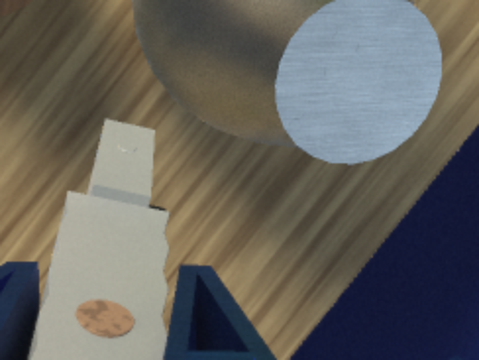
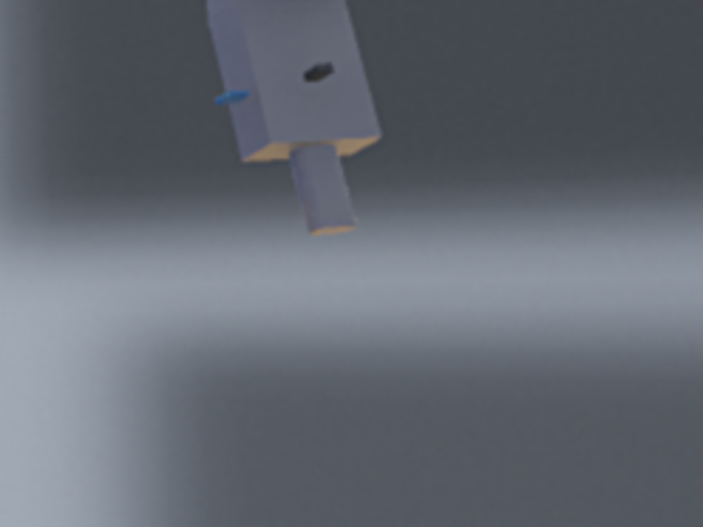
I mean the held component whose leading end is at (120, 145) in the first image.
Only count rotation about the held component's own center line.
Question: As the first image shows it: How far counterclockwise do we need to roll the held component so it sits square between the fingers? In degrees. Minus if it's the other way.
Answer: 14

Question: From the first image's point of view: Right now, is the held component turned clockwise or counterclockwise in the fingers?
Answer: Clockwise
